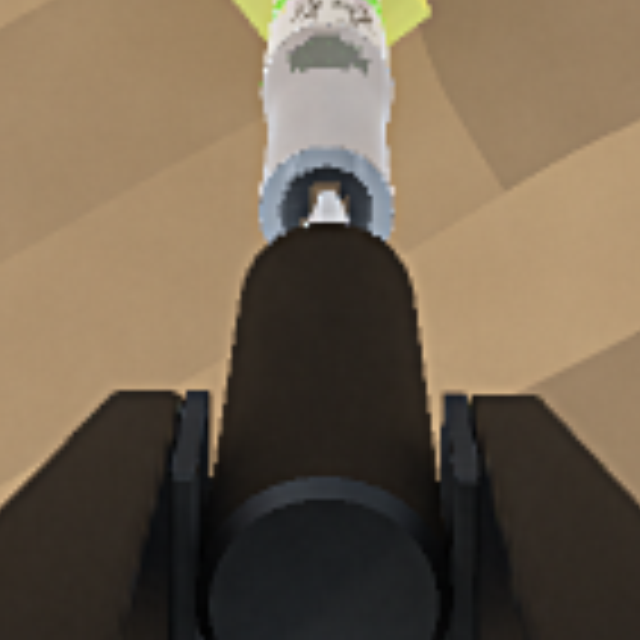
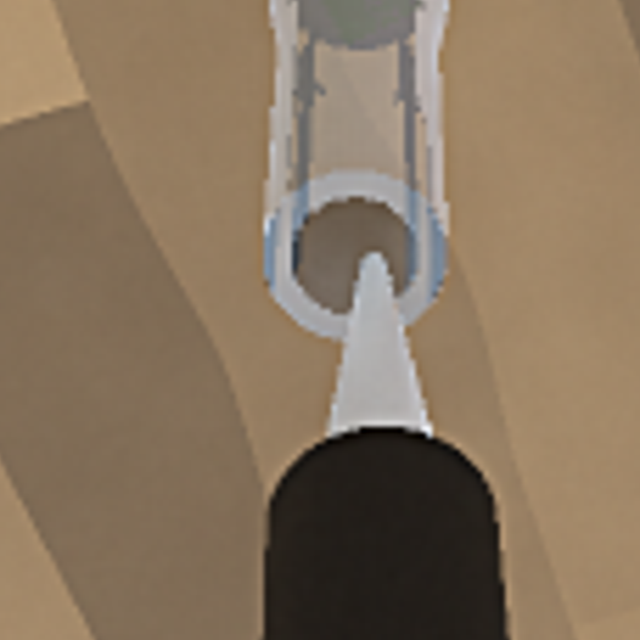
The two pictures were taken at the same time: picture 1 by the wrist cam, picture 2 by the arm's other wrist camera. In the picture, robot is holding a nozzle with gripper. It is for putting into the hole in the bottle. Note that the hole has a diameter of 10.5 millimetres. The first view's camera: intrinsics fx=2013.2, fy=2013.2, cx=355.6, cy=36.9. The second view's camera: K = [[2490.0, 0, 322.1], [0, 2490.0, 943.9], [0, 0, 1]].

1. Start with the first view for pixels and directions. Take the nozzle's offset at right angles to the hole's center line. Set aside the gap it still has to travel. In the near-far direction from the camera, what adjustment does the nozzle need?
Move it farther from the camera.
